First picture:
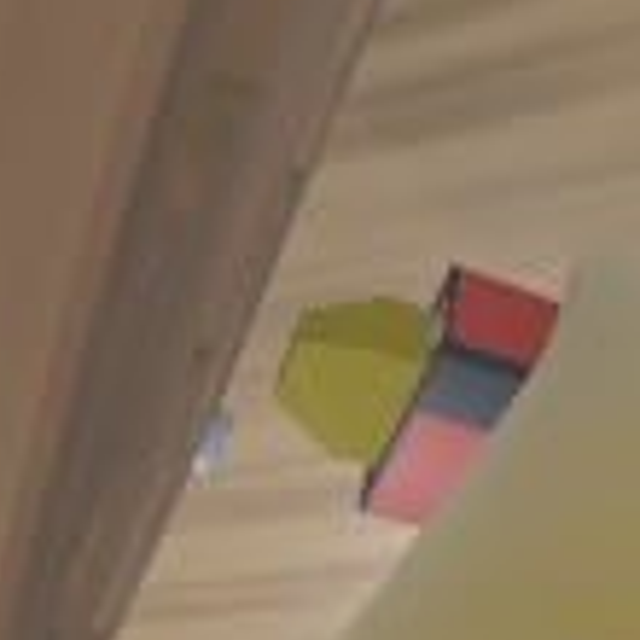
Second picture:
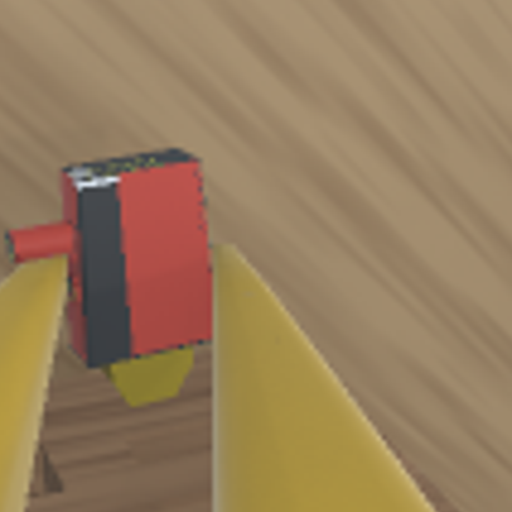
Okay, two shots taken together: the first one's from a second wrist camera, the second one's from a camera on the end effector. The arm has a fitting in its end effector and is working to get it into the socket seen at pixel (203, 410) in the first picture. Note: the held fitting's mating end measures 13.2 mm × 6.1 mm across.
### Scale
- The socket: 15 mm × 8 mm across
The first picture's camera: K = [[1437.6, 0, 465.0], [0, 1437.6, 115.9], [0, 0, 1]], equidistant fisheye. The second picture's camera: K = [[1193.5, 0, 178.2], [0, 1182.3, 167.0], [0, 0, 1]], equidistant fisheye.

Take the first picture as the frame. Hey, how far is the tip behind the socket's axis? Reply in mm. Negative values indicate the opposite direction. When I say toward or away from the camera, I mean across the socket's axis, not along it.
3.6
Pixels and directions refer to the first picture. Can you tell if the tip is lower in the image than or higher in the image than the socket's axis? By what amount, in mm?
6.5 mm higher
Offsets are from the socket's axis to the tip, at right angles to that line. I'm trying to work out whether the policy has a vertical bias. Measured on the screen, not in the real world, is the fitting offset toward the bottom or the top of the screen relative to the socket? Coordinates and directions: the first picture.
Top
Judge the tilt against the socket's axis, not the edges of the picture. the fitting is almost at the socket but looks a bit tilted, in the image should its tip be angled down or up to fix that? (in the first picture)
its tip should be angled up.
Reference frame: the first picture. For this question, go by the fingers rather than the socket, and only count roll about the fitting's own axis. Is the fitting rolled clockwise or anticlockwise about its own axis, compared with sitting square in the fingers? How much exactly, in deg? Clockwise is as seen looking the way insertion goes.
24° anticlockwise
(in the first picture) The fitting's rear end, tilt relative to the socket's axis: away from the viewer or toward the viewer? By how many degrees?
3° away
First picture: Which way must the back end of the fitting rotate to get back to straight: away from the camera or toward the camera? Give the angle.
Toward the camera, 3°
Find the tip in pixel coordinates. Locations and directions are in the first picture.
(288, 355)
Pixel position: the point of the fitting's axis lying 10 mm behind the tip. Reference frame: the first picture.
(409, 394)
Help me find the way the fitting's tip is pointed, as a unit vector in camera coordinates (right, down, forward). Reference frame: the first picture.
[-0.94, -0.32, -0.13]
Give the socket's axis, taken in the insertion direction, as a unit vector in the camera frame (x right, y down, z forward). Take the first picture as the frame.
[-0.91, -0.40, -0.05]
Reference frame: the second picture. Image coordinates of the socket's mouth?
(176, 441)
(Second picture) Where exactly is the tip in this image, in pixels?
(149, 397)
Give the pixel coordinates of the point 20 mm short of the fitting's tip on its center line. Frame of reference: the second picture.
(139, 279)
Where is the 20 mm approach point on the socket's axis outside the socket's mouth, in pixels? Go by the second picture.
(176, 328)
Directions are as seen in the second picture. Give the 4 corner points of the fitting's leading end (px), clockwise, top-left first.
(123, 398), (166, 388), (174, 396), (131, 407)
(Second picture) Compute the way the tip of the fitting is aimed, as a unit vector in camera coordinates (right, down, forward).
[0.07, 0.96, 0.26]
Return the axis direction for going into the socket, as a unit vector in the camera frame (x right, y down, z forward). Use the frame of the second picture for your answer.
[0.00, 0.94, 0.35]
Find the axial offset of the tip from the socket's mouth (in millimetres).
4.2
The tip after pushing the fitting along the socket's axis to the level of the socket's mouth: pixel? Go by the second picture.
(149, 420)
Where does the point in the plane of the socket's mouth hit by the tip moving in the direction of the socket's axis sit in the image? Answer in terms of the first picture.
(238, 333)
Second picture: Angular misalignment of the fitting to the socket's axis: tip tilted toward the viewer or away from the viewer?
toward
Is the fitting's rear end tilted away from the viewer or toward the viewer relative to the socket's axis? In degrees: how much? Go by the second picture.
6° away
